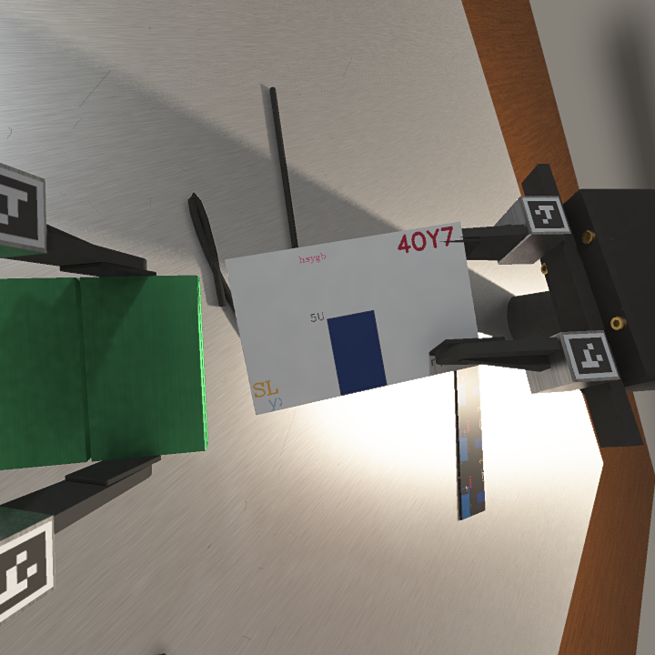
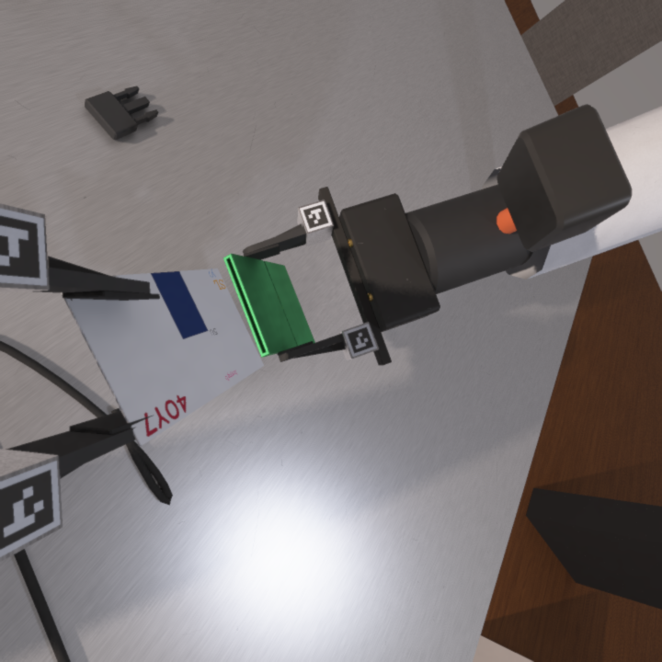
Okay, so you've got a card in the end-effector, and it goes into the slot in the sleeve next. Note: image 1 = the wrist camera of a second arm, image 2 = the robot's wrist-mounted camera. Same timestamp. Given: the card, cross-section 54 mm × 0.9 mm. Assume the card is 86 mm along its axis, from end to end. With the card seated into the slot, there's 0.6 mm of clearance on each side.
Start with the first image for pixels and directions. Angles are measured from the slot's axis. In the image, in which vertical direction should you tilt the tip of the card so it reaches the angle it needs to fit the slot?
Up
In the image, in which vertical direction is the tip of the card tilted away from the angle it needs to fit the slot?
Down
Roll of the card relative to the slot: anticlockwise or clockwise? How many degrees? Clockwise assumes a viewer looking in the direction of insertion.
0 degrees
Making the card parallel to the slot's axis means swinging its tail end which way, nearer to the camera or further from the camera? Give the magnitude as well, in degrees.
Further, 2 degrees
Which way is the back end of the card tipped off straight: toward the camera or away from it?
The back end is tipped toward the camera.
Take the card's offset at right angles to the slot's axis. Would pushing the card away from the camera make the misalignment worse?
No
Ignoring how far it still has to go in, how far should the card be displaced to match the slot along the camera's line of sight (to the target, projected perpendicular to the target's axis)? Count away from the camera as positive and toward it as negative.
+2.6 mm
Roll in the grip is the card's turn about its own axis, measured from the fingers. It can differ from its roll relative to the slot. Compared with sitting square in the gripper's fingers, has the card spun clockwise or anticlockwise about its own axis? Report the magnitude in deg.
Anticlockwise, 22 degrees
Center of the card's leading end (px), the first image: (240, 338)
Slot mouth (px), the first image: (203, 362)
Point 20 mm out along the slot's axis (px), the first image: (262, 359)
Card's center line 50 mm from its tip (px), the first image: (379, 311)
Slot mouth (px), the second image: (245, 305)
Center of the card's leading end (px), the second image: (240, 317)
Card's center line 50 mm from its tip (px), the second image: (177, 338)
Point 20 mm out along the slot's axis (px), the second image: (223, 305)
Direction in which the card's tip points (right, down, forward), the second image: [0.26, -0.19, 0.95]
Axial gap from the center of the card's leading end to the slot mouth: 12.8 mm
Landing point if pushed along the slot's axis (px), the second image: (253, 317)
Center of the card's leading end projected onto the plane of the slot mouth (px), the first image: (201, 340)
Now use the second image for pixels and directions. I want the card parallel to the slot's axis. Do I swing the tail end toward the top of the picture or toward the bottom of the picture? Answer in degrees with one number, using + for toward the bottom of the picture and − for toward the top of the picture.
-8
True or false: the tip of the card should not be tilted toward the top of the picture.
True
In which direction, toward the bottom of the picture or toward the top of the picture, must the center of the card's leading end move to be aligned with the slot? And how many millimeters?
Up, 6.5 mm
